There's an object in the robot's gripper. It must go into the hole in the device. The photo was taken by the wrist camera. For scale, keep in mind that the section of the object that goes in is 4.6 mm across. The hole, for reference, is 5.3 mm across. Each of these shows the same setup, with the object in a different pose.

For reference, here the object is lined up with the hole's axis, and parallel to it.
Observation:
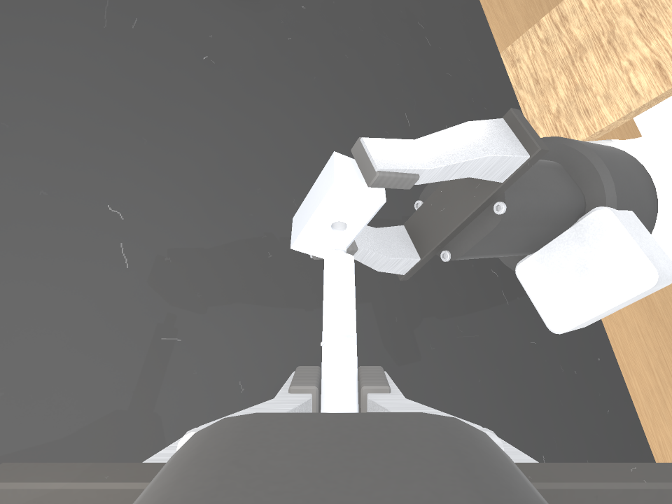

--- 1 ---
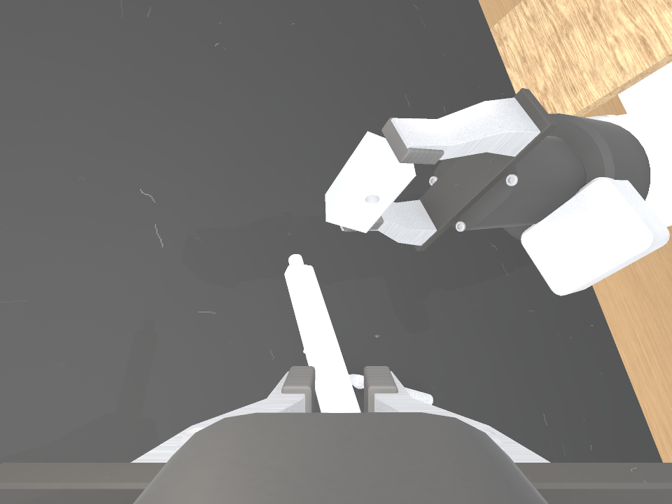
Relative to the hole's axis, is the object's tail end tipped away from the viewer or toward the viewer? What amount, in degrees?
Toward, 9°
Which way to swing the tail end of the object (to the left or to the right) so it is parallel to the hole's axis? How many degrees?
Left, 14°
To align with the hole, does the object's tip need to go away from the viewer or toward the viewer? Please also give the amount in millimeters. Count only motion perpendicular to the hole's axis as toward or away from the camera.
Away, 2.1 mm
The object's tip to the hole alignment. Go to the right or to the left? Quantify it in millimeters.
Right, 28.0 mm
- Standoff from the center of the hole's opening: 26.5 mm

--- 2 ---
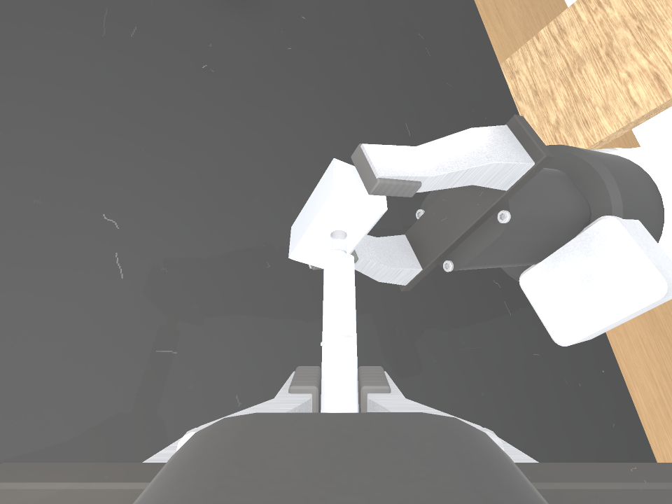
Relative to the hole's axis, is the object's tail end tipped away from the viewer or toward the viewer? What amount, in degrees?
Away, 1°
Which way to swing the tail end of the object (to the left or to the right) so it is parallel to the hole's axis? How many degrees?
0°
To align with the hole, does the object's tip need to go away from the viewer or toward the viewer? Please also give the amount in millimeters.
Toward, 1.8 mm
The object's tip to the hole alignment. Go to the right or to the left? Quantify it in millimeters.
Left, 0.1 mm
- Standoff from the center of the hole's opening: 1.7 mm

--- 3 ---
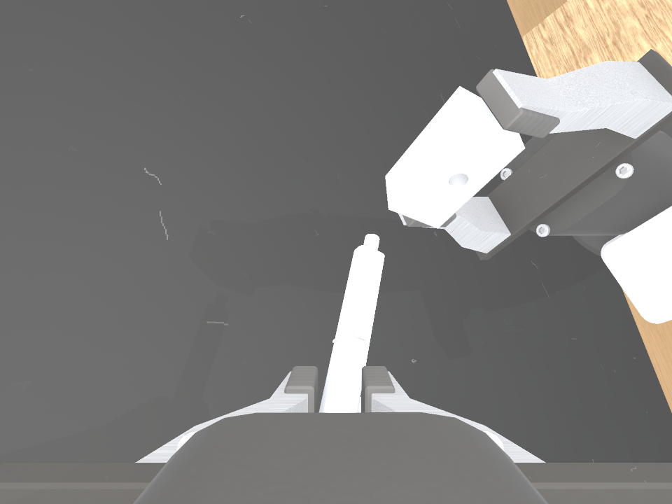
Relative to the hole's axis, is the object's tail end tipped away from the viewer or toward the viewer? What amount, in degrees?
Away, 3°
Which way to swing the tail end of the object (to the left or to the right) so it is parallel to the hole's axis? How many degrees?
Right, 13°
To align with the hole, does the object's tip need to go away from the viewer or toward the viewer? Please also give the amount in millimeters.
Toward, 17.6 mm
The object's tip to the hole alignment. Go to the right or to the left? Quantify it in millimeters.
Right, 26.7 mm
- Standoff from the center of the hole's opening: 0.6 mm

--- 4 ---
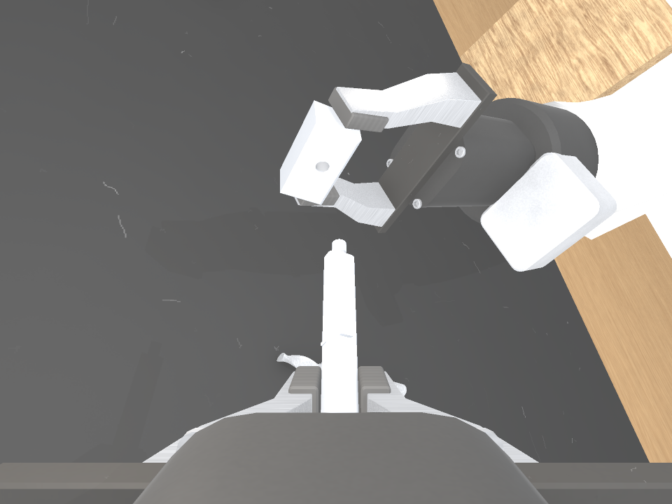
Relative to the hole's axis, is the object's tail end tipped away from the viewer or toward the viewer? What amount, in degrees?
Away, 1°
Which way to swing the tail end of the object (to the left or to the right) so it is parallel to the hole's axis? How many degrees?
Right, 5°
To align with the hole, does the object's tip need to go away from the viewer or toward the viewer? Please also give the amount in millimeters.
Away, 0.9 mm
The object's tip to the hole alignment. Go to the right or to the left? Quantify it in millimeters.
Left, 2.9 mm
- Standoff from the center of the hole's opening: 39.9 mm
